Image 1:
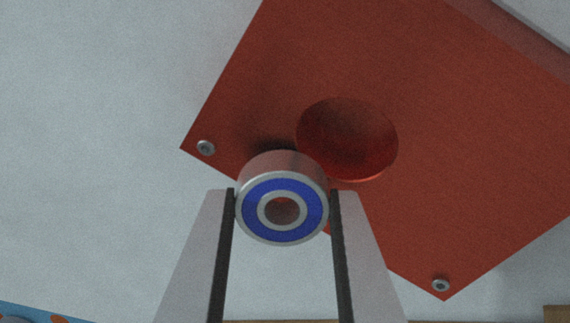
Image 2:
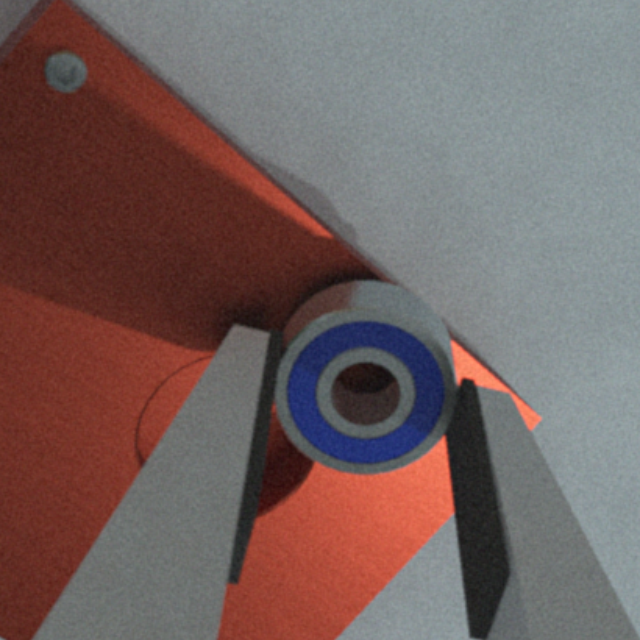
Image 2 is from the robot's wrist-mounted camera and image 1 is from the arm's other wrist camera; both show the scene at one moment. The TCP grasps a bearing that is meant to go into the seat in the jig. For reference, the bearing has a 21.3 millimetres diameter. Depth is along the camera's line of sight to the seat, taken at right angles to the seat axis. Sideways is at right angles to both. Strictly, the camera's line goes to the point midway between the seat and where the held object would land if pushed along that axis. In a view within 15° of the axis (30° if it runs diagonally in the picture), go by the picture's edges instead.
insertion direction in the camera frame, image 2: [-0.25, -0.34, 0.91]
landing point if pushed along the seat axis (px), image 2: [359, 354]
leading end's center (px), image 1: [282, 188]
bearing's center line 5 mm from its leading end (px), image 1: [282, 201]
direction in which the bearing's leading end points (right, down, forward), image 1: [0.00, -0.55, 0.83]
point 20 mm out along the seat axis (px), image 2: [258, 515]
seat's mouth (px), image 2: [229, 440]
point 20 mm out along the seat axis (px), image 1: [329, 203]
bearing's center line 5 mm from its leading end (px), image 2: [365, 381]
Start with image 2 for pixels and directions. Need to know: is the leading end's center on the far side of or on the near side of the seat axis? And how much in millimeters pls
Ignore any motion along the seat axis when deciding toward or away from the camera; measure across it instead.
2.0 mm to the near side
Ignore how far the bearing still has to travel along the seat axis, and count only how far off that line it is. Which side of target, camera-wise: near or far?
Near.
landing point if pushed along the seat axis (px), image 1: [285, 179]
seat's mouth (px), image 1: [345, 142]
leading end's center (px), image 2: [365, 364]
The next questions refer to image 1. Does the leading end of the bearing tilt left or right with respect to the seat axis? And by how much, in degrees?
11.8° left
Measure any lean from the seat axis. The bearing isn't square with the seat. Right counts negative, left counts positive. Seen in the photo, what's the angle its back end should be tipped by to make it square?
11.8°
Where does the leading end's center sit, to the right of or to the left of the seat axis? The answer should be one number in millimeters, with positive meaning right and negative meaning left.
-10.3
